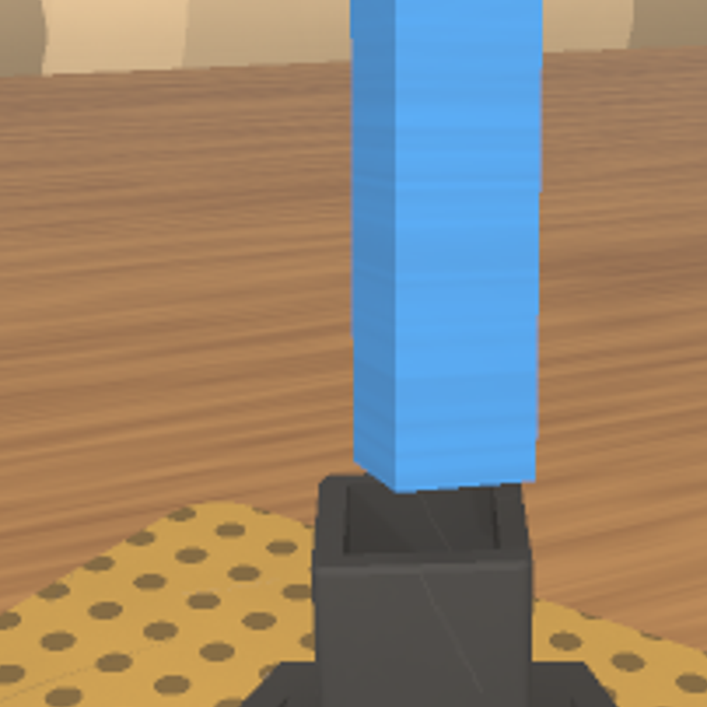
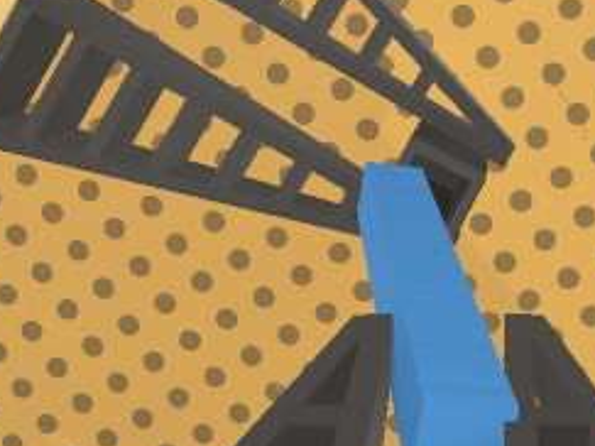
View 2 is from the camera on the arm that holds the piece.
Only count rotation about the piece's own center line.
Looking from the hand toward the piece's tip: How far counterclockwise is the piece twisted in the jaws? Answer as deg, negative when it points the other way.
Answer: -11
